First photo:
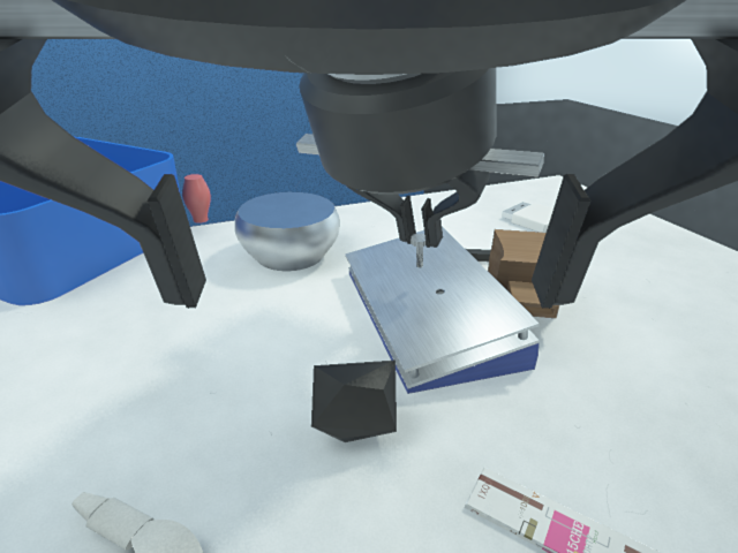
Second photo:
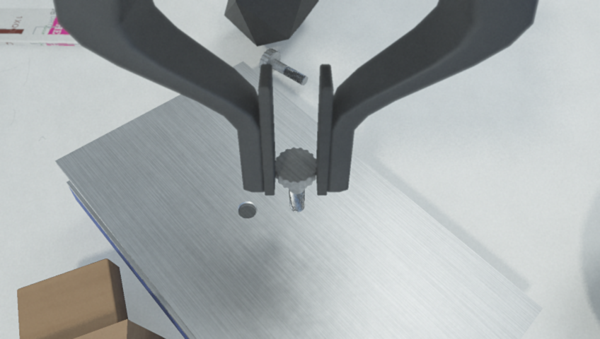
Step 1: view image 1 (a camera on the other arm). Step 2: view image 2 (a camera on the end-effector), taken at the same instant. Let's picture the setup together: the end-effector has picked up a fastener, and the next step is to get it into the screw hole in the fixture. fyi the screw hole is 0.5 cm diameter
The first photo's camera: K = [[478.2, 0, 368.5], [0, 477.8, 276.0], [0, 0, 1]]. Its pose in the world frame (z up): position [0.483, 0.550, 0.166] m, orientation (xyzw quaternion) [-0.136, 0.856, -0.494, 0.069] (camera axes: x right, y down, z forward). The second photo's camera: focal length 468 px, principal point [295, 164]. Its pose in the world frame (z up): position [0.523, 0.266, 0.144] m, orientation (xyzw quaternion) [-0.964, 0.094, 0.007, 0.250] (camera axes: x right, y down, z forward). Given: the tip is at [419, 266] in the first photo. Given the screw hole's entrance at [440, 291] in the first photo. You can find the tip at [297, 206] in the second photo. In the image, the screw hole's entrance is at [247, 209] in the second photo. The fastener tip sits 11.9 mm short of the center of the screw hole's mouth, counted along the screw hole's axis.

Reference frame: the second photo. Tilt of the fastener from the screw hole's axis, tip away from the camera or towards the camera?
Away
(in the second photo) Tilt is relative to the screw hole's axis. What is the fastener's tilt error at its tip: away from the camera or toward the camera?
The tip is off by 3° away from the camera.
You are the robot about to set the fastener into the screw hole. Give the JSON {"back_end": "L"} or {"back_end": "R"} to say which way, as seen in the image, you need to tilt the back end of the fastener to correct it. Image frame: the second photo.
{"back_end": "R"}
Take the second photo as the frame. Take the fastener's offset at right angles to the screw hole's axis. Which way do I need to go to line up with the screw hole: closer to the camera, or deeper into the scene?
Deeper into the scene.
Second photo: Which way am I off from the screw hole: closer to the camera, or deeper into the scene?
Closer to the camera.
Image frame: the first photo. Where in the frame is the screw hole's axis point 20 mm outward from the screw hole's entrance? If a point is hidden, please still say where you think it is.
[436, 261]
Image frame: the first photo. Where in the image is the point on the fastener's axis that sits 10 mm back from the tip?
[419, 251]
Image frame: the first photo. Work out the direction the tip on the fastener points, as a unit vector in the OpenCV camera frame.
[0.06, 0.83, 0.56]
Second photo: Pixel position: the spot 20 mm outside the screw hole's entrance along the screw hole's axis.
[247, 167]
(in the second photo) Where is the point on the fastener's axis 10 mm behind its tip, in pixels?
[296, 185]
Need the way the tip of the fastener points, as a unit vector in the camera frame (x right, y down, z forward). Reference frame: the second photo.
[0.02, 0.57, 0.82]
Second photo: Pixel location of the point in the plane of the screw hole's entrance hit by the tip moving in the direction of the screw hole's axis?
[293, 228]
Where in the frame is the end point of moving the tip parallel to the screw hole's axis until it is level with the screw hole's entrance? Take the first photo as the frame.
[422, 283]
